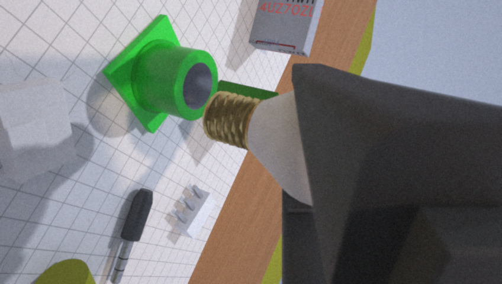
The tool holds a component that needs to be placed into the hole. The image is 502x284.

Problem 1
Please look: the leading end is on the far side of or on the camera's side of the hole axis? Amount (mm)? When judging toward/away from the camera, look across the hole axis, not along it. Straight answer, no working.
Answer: 8.4 mm to the camera's side
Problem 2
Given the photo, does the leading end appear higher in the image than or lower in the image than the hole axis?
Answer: Lower
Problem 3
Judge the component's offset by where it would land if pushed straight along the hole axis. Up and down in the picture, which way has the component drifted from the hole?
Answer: Down
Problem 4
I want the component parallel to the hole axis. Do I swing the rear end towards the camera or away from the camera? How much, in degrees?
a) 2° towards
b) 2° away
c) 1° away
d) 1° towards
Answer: b
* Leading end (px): (217, 115)
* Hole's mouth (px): (198, 86)
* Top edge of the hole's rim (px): (204, 63)
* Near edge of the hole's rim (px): (183, 81)
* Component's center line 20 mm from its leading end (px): (250, 124)
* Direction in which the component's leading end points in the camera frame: [-0.86, -0.25, 0.44]
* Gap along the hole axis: 21.5 mm
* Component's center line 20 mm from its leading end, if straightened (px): (251, 124)
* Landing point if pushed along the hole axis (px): (184, 105)
